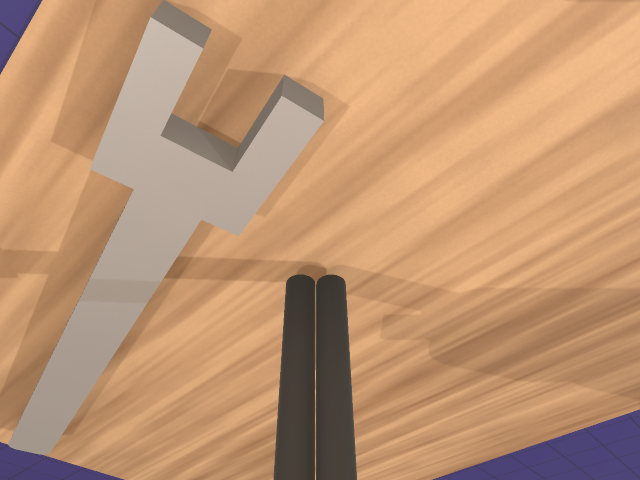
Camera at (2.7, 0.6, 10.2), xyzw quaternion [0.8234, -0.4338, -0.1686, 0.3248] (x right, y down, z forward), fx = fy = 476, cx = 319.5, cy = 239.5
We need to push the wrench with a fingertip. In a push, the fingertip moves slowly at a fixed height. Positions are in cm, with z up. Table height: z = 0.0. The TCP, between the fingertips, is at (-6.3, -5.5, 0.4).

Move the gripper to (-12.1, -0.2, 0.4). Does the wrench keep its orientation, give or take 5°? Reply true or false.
true

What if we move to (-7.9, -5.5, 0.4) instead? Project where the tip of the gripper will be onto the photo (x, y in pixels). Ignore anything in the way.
(287, 311)

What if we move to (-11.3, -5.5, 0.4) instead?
(238, 359)
